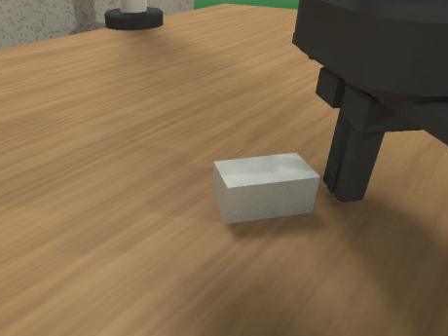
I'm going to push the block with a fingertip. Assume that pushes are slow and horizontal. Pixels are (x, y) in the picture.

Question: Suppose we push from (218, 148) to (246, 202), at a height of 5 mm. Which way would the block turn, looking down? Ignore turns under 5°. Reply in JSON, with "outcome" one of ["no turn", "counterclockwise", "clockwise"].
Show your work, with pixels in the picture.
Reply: In the picture, it goes mostly down.
The center of mass is at (262, 186). Projected to the push's height, it's at (261, 195).
The push's line passes left of the center of mass.
Pushing down, left of the center of mass, turns it counterclockwise.
Answer: {"outcome": "counterclockwise"}
